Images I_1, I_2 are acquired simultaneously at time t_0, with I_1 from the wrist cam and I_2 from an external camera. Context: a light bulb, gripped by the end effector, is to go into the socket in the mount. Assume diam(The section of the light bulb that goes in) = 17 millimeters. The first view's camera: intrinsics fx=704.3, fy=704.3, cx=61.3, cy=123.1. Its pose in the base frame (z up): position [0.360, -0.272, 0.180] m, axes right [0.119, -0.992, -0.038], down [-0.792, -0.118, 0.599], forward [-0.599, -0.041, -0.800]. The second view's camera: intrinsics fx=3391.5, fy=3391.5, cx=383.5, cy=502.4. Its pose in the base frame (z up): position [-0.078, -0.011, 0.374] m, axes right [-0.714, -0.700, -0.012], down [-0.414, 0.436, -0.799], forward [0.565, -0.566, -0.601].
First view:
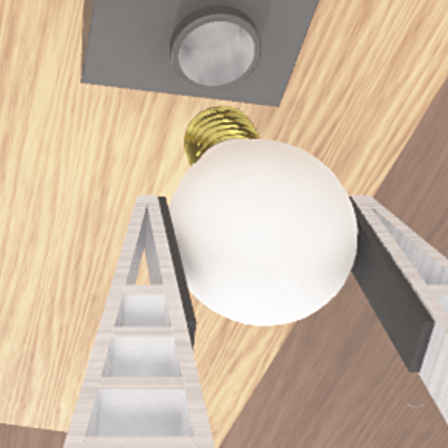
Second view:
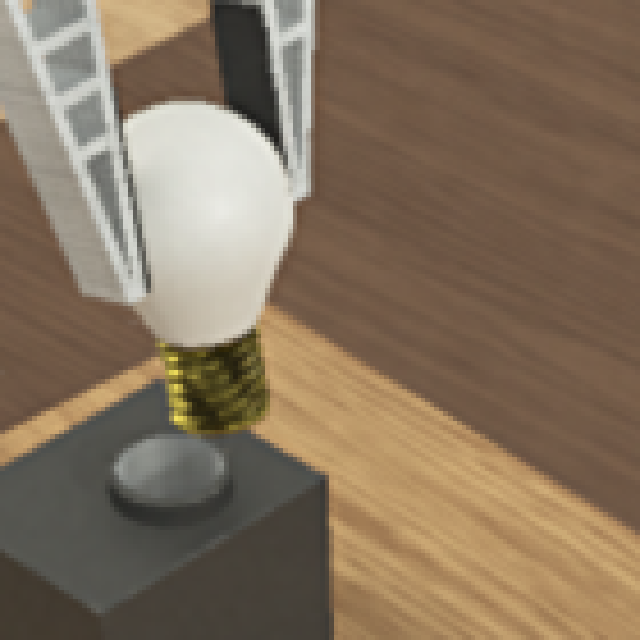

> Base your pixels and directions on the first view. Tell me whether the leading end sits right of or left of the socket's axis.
left

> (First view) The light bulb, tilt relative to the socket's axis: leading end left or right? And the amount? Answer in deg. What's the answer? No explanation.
left, 5 deg

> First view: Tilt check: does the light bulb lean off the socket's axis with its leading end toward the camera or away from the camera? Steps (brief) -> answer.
If it were straight, the light bulb would be seen about 39° from end-on
It's seen about 30° from end-on
Its back end leans 39 - 30 = 9° toward the camera, so its leading end points away from the camera
Final answer: away

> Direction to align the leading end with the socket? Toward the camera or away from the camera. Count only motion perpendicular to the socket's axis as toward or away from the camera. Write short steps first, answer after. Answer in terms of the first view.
The first view: leading end at x=218, y=136, socket at x=216, y=54
The second view: leading end at x=222, y=414, socket at x=170, y=466
Let g be the gap along the axis, d the offset away from the first view's camera, and s the offset to the right in the first view
s ≈ -4.0 mm
In the first view it looks 18.6 mm out along the axis: 0.54 g + 0.84 d + 0.02 s = 18.6
In the second view it looks 8.1 mm out along the axis: 0.81 g - 0.24 d + 0.54 s = 8.1
Solving: g = 16.2 mm, d = 11.8 mm
Final answer: toward
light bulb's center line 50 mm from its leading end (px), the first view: x=277, y=273
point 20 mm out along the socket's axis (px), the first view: x=228, y=102
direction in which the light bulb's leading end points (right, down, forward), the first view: [0.00, -0.45, 0.89]
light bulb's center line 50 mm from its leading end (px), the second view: x=174, y=136
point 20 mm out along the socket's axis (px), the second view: x=164, y=370
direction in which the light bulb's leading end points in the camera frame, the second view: [0.13, 0.87, 0.48]
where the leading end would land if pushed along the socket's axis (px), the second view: x=226, y=493
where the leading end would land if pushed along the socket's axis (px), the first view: x=209, y=97
